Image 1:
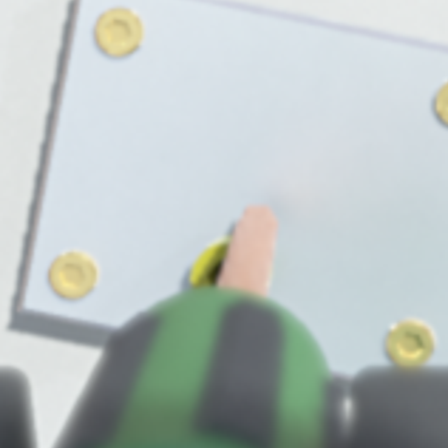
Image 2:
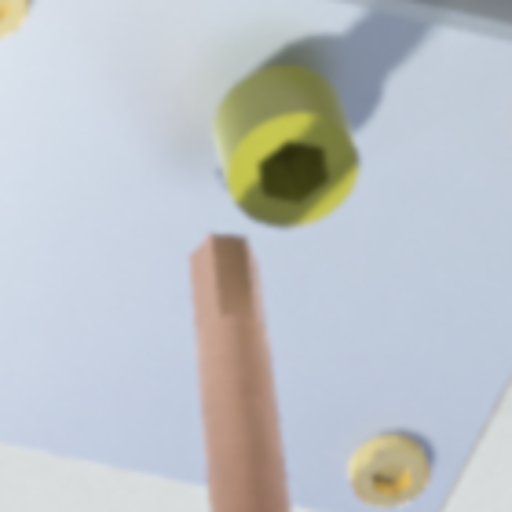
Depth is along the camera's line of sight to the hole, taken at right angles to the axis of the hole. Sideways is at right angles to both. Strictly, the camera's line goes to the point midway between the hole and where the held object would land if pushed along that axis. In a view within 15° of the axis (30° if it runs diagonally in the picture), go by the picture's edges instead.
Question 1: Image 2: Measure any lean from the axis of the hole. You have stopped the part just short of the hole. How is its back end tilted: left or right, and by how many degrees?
Left, 4°
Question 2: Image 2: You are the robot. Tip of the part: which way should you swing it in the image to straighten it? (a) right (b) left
b
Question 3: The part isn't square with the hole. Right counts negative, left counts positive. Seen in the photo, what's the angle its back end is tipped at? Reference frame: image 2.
4°
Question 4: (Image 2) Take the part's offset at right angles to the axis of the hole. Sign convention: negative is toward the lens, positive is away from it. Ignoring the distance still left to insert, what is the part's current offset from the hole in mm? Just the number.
4.3
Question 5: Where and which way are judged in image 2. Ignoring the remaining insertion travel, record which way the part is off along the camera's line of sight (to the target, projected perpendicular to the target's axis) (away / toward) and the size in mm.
Away, 4.3 mm
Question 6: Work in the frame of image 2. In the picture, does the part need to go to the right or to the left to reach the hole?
It needs to go to the right.
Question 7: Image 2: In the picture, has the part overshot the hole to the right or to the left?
It has overshot to the left.
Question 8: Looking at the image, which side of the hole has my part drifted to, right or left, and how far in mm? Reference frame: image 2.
Left, 5.3 mm
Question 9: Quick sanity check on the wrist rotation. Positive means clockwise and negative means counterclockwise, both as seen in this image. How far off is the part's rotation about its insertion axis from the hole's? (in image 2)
-12°
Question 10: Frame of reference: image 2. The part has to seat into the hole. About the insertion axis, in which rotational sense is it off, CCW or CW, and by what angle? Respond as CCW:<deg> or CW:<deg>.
CCW:12
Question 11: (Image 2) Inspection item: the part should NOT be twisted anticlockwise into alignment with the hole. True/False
True
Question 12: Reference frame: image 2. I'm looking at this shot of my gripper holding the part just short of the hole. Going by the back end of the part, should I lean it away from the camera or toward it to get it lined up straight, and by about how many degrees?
Away from the camera, 3°
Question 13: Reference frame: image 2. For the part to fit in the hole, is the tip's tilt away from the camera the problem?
Yes
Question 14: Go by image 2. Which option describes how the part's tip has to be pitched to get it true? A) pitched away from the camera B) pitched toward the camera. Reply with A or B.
B
